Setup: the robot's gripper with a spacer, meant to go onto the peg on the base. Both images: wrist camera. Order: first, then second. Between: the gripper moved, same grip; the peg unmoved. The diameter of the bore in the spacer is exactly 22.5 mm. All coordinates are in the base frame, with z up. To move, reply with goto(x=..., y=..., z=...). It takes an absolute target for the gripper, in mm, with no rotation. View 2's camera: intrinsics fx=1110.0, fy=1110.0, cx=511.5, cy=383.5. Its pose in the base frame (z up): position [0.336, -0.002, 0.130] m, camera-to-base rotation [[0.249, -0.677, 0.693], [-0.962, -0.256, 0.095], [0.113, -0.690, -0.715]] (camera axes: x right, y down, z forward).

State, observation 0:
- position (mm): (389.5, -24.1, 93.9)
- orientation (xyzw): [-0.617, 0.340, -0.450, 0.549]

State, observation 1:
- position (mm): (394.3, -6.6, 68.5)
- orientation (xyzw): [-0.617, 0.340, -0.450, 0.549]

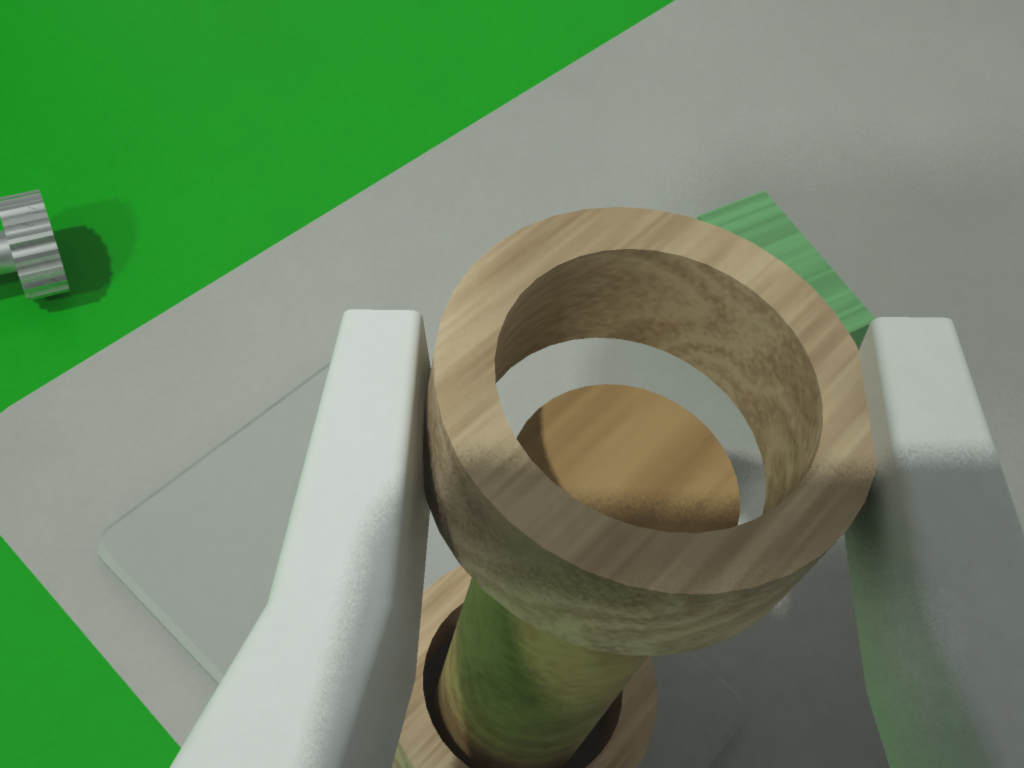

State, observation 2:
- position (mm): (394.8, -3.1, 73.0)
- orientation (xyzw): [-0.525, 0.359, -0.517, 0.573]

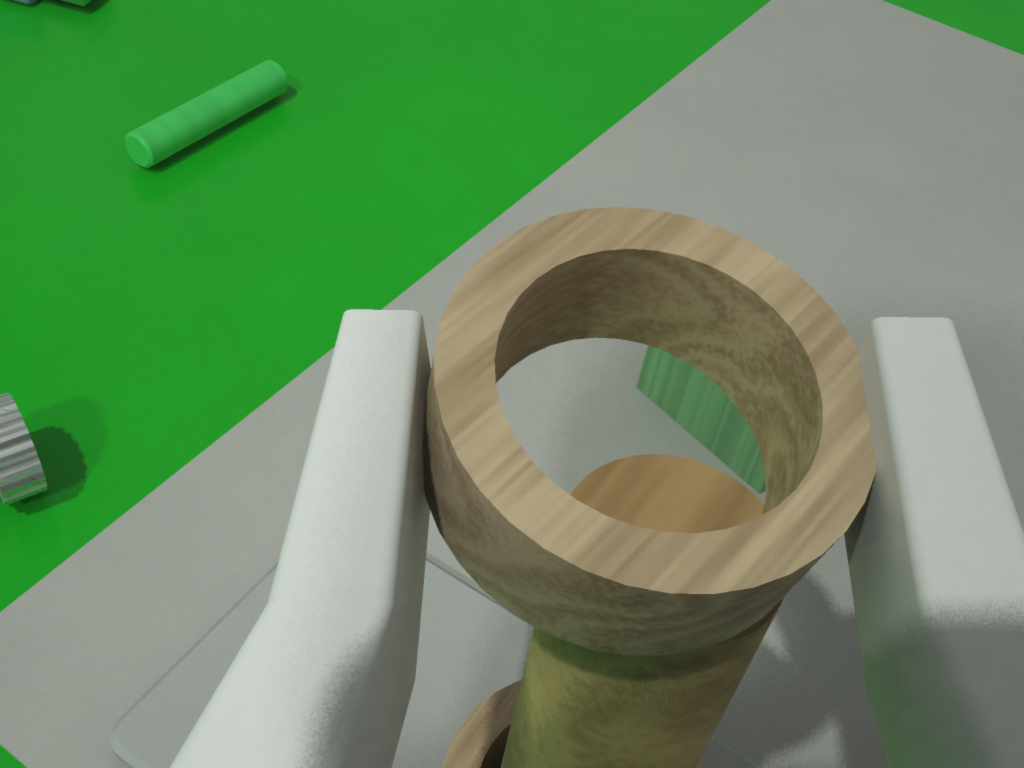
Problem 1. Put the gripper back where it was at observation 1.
goto(x=394.3, y=-6.6, z=68.5)
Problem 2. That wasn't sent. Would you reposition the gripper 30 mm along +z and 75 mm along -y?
goto(x=394.8, y=-78.1, z=103.0)
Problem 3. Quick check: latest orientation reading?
[-0.525, 0.359, -0.517, 0.573]
